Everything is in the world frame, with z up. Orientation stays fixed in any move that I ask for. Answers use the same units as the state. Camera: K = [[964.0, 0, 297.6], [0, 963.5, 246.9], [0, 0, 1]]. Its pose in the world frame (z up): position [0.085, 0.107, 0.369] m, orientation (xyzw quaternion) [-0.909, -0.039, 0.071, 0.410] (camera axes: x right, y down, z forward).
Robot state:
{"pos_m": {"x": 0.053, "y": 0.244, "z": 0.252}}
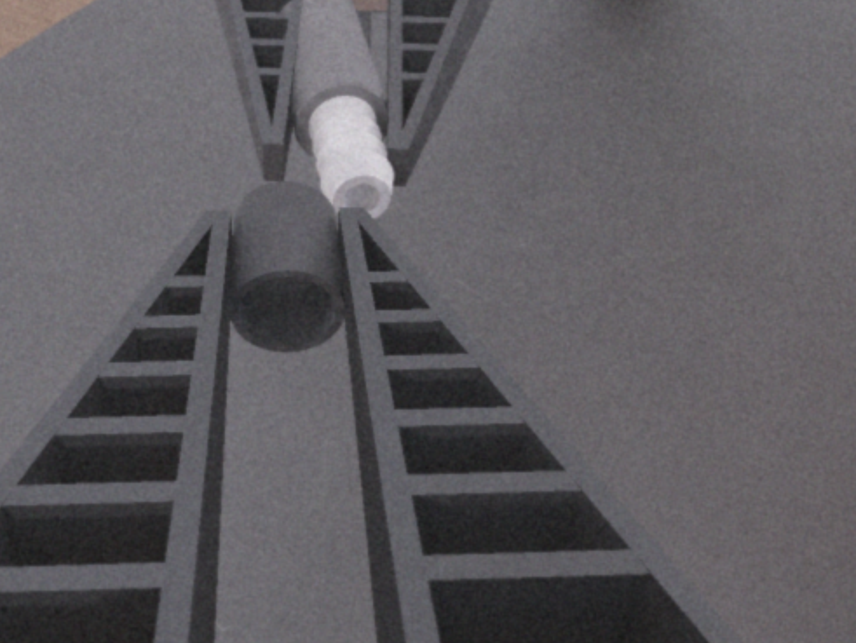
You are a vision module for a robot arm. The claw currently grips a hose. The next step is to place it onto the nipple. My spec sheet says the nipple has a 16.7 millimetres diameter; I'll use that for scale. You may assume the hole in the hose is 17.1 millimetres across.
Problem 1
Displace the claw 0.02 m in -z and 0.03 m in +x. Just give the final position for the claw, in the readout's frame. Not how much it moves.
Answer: {"x": 0.083, "y": 0.244, "z": 0.232}

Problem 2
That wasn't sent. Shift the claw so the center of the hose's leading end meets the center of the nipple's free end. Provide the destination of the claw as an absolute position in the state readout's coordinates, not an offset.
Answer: {"x": 0.065, "y": 0.270, "z": 0.237}
